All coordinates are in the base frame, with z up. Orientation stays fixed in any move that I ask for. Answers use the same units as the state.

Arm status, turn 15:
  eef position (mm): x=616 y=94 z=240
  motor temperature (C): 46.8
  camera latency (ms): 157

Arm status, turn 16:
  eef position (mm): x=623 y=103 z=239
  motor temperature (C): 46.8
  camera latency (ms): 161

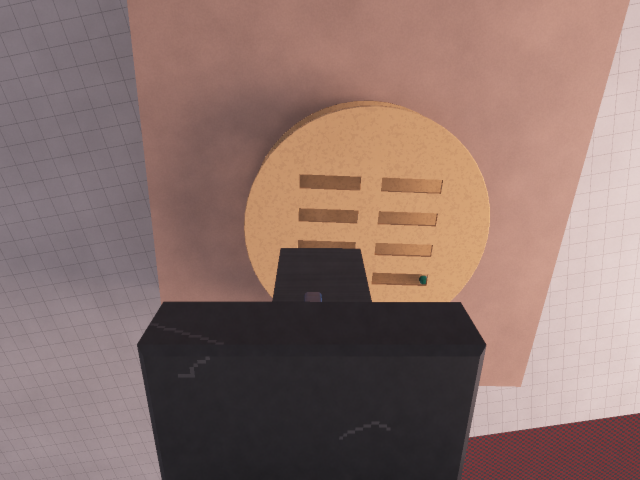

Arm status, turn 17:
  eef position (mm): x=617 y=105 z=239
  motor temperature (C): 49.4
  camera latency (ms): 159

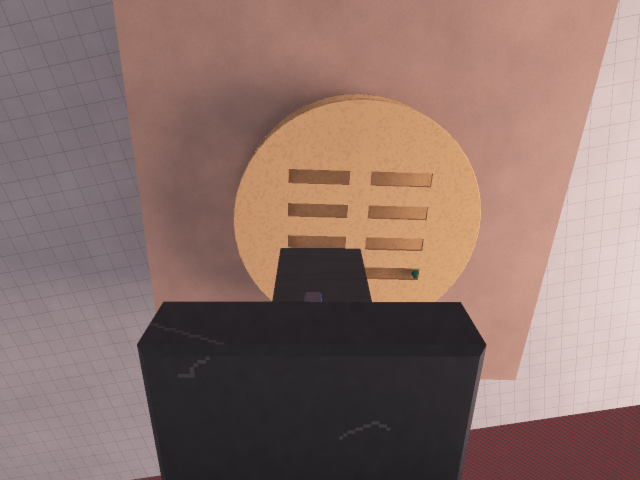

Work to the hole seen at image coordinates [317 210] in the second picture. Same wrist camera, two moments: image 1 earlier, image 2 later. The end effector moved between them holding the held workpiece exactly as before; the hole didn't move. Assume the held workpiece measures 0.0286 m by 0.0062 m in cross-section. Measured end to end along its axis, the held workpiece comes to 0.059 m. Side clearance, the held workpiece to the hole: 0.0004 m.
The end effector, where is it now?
x=617 y=105 z=239
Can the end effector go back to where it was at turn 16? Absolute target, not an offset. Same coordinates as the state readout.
x=623 y=103 z=239
